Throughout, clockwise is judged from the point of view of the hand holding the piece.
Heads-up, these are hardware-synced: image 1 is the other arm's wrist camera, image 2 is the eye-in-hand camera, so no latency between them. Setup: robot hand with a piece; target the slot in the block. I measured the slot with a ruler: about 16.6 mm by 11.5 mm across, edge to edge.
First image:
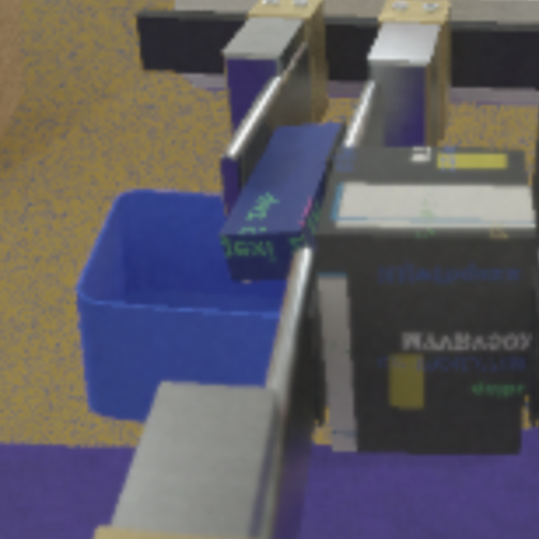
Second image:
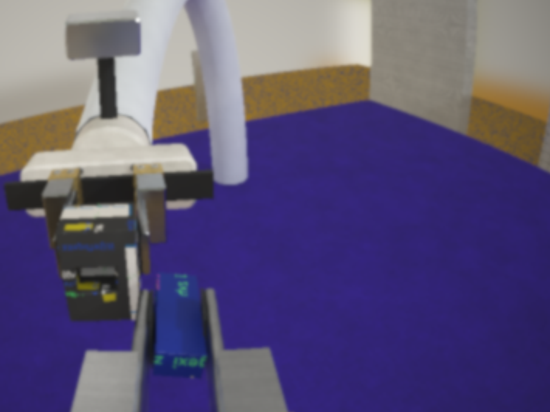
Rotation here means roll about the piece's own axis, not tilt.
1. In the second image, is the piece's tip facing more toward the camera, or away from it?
away
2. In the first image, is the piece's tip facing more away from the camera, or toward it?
toward
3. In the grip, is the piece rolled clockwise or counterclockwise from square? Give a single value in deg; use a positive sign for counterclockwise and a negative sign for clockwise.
-8
